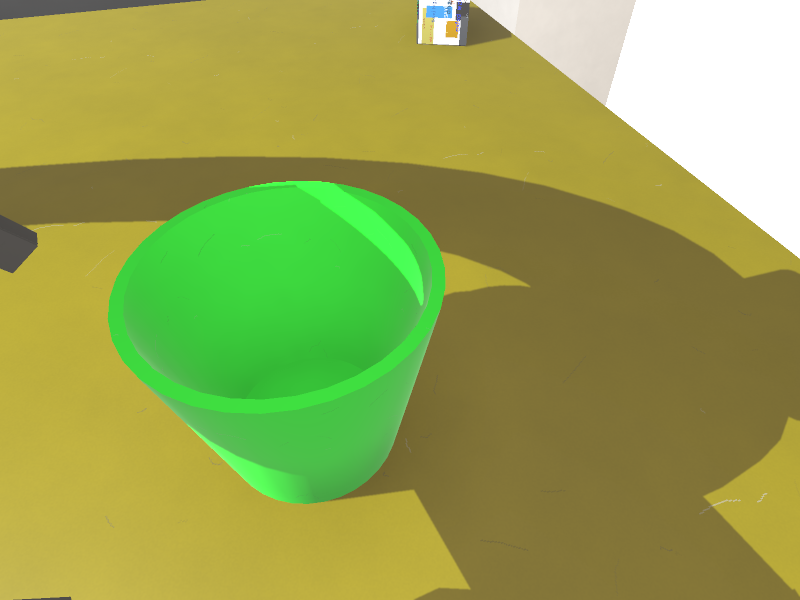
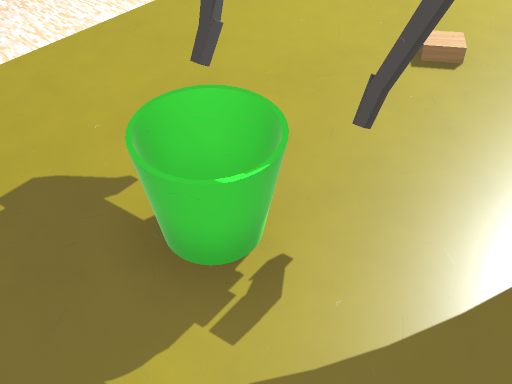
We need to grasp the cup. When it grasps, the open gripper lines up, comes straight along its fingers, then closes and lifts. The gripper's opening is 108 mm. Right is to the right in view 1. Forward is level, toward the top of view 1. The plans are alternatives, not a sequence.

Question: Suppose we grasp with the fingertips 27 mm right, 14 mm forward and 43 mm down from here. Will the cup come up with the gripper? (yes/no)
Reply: no

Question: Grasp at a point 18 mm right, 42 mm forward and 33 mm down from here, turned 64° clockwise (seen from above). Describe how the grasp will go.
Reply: A finger catches its edge, and pushes it aside.

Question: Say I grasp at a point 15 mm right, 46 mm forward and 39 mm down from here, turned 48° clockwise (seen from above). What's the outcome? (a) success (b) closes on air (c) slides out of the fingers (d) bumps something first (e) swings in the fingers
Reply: b

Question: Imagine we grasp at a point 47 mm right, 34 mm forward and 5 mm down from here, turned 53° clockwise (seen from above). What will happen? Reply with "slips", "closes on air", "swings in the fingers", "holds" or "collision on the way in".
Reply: holds

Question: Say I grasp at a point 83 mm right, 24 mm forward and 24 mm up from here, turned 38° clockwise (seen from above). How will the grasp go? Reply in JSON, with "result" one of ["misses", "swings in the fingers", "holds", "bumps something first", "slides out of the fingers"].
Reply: {"result": "misses"}

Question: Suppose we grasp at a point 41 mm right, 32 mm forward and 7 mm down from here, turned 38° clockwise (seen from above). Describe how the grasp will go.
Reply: It's held firmly, and lifts cleanly.

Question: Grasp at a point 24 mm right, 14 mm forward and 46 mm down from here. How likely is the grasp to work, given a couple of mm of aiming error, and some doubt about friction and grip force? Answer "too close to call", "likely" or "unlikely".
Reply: unlikely

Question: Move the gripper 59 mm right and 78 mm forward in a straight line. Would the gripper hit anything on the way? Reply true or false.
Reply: true

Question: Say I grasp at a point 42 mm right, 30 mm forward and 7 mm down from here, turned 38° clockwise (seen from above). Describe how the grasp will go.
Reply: It's held firmly, and lifts cleanly.
